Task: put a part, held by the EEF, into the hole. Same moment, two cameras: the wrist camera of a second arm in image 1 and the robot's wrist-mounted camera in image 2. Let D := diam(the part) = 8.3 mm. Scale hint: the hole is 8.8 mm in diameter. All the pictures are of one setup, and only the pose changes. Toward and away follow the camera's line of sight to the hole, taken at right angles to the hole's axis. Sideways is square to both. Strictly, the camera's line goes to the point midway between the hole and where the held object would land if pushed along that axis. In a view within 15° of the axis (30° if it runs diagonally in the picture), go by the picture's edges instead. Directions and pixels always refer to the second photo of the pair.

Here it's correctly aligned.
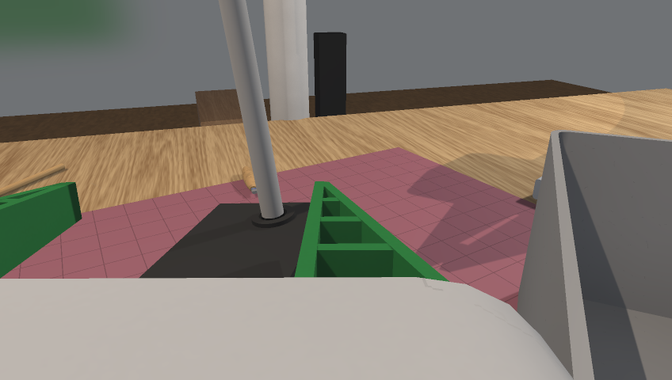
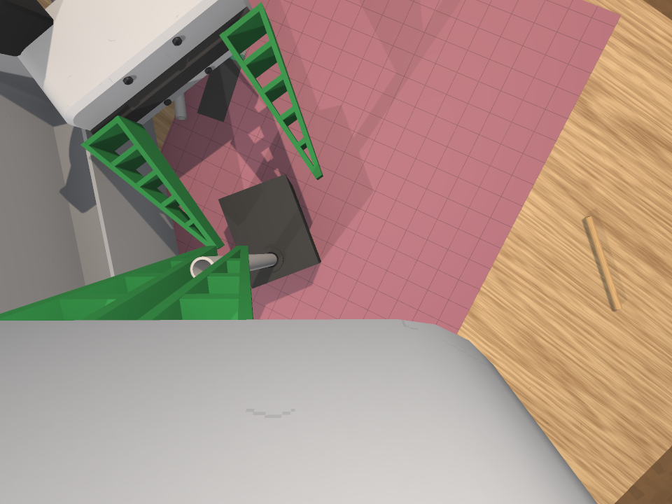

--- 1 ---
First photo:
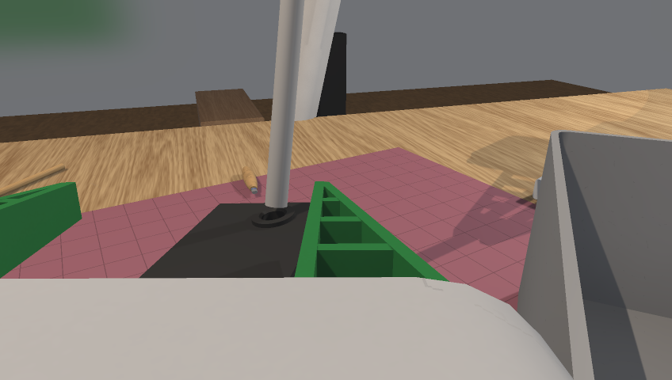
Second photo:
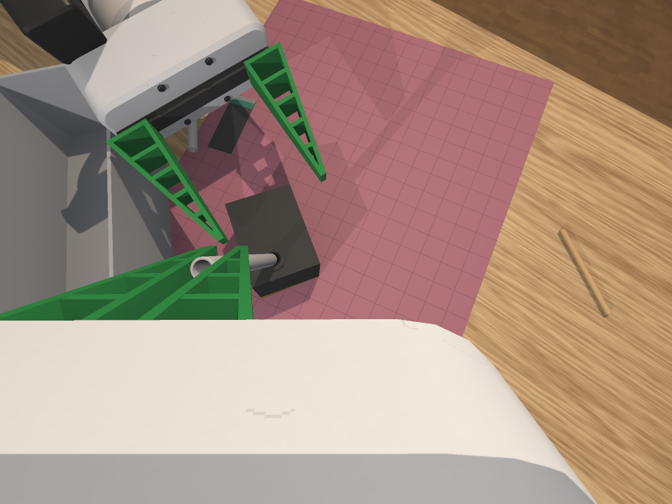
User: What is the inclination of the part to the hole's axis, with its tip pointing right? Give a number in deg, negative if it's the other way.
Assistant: 10

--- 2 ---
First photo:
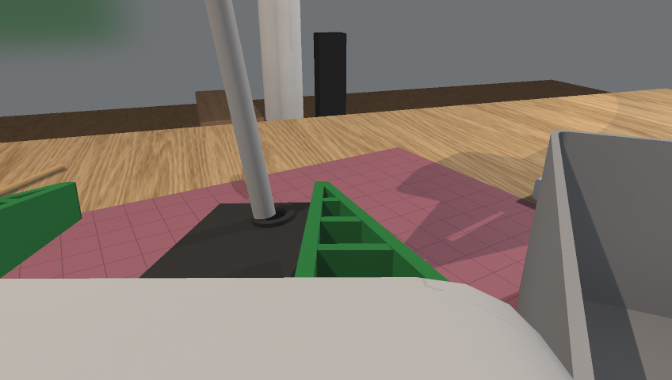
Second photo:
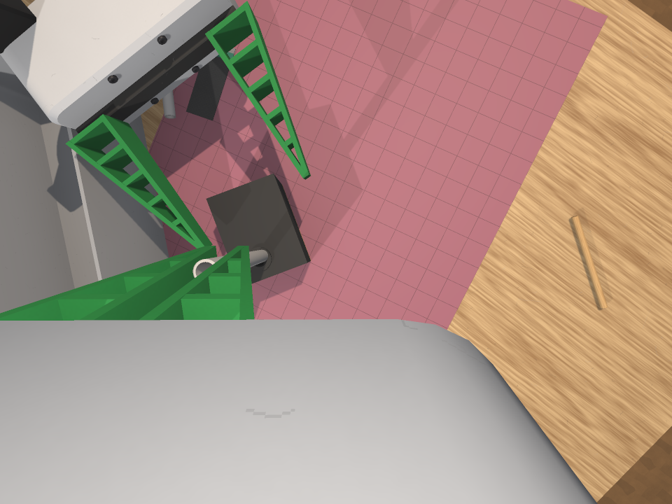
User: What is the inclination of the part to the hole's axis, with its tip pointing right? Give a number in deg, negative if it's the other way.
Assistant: -3

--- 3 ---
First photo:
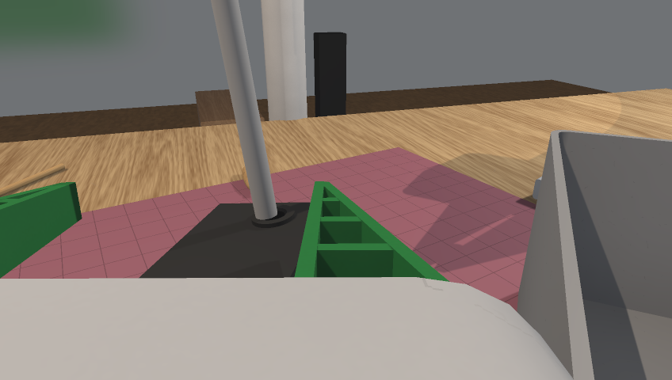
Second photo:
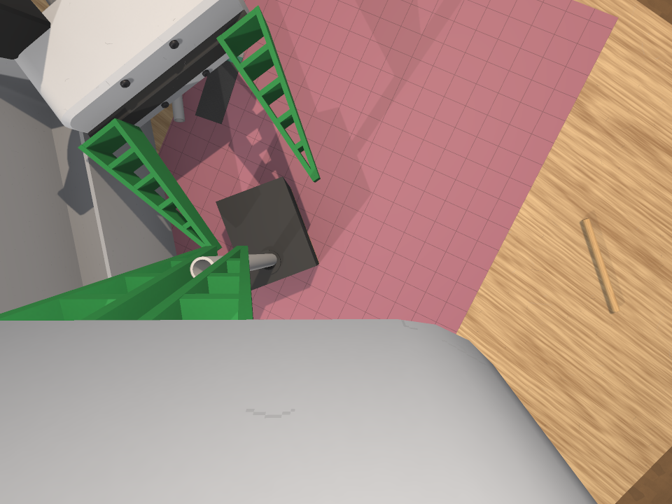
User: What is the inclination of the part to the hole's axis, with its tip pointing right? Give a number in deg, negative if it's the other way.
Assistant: 0

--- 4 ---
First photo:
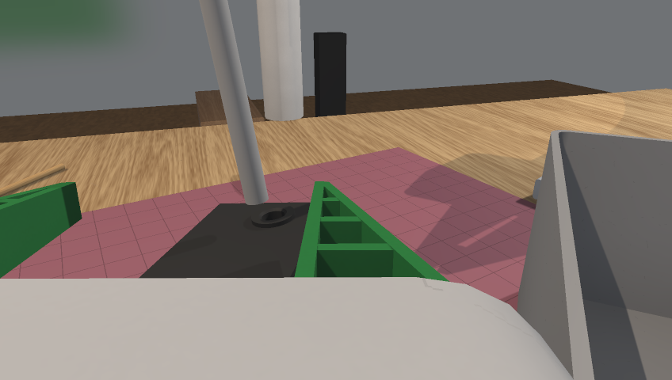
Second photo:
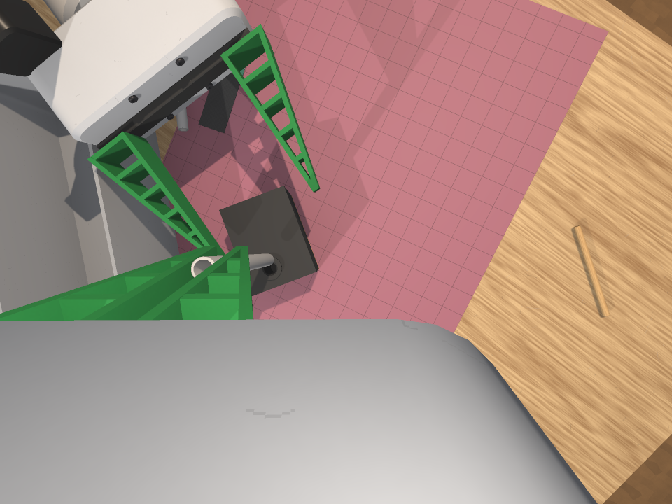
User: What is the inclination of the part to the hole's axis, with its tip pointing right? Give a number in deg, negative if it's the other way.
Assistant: -1

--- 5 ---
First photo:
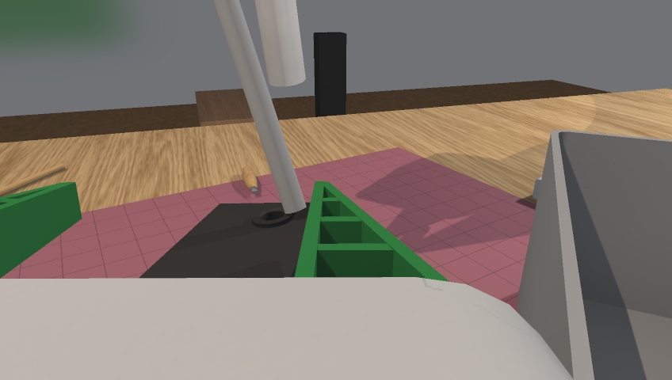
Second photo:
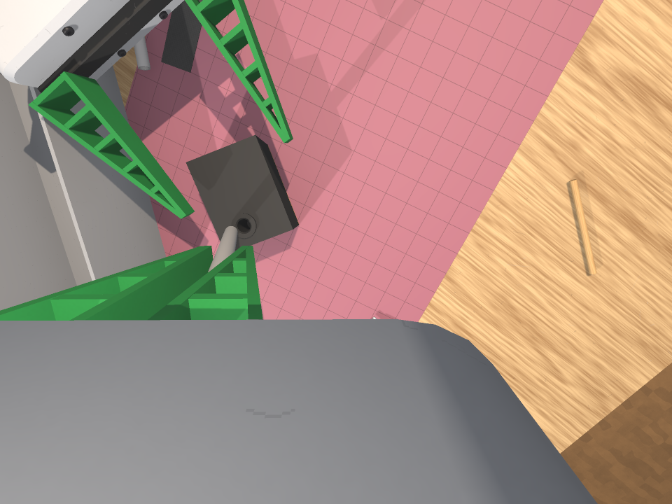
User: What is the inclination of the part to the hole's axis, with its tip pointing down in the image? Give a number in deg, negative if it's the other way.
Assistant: -7
